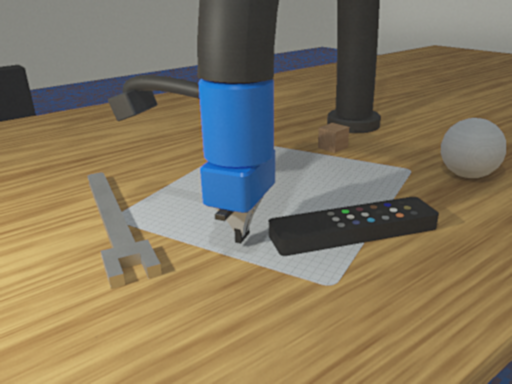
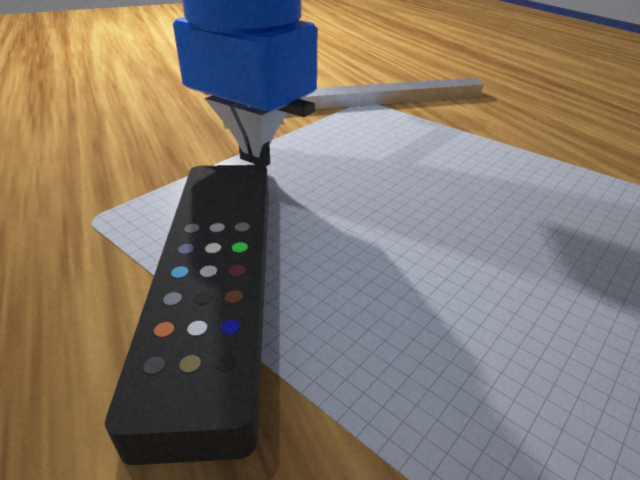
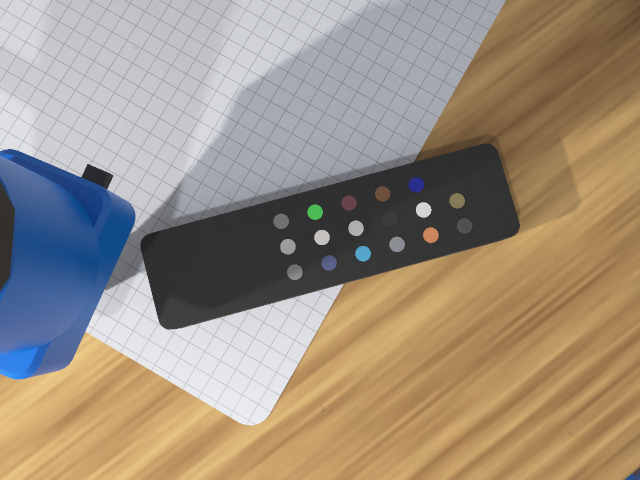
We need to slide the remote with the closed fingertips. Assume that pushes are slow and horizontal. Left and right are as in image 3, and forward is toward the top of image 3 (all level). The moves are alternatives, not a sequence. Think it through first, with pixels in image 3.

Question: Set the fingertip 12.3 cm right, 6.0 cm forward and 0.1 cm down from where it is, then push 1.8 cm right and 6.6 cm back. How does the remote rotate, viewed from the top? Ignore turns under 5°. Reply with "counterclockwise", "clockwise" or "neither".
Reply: Center of mass: (330, 237)
Path: (352, 148) to (391, 286)
Looking along the push, its line passes 2.2 cm left of the center of mass.
Pushing on the left turns it clockwise.
Answer: clockwise

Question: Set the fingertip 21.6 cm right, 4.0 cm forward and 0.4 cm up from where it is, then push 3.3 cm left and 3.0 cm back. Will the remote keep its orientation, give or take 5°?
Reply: Center of mass: (330, 237)
Path: (551, 187) to (482, 251)
Looking along the push, its line passes 5.3 cm left of the center of mass.
Pushing on the left turns it clockwise.
Answer: No.

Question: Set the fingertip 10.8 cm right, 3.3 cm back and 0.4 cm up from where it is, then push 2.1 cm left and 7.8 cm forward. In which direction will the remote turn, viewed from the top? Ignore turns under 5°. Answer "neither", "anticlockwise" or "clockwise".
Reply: Center of mass: (330, 237)
Path: (322, 345) to (277, 179)
Looking along the push, its line passes 1.7 cm left of the center of mass.
Pushing on the left turns it clockwise.
Answer: clockwise
